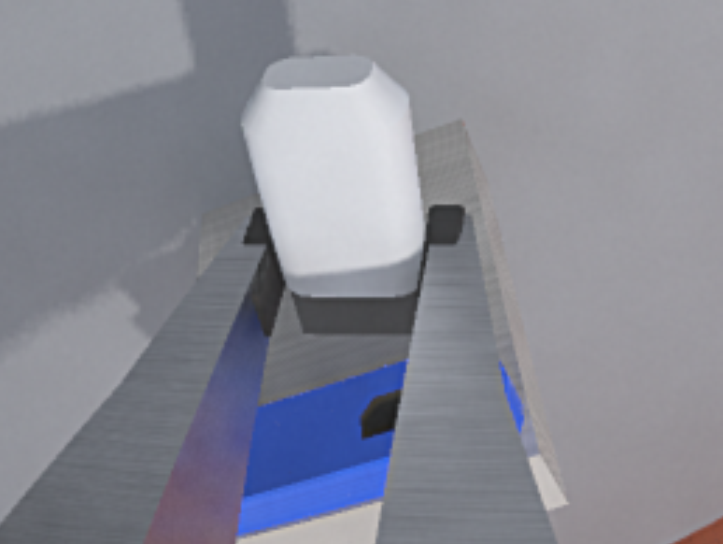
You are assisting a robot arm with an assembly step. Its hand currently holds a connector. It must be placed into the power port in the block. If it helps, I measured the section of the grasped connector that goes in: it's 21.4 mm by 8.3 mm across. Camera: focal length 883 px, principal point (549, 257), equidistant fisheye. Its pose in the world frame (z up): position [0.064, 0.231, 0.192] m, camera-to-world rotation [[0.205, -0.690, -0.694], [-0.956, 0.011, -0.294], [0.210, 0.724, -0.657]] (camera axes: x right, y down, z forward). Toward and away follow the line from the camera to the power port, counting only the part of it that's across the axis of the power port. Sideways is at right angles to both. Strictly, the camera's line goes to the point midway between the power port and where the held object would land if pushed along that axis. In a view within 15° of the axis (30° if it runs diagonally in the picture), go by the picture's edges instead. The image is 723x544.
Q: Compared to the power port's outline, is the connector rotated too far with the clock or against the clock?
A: with

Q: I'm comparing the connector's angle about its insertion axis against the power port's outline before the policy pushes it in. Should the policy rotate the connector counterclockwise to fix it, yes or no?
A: Yes.

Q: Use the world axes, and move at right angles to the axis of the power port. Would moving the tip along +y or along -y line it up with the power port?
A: +y

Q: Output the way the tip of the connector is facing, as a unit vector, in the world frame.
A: [-0.98, -0.20, 0.05]

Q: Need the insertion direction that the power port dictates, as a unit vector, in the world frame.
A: [-0.90, -0.44, 0.00]

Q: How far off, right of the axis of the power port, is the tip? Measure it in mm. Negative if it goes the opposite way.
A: 2.7

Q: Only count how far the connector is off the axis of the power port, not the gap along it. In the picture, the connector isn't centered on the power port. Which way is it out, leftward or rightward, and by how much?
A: Rightward, 2.7 mm

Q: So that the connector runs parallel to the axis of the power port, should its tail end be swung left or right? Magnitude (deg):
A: 15° left

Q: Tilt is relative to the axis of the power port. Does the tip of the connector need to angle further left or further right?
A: Further right

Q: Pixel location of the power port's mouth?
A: (411, 405)

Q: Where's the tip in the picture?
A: (367, 317)

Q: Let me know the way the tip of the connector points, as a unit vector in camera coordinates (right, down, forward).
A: [0.00, 0.71, 0.70]

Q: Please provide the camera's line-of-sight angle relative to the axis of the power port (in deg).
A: 37

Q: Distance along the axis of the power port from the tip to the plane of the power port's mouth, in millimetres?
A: 27.5 mm

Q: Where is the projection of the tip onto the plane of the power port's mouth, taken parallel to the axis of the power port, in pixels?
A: (422, 396)
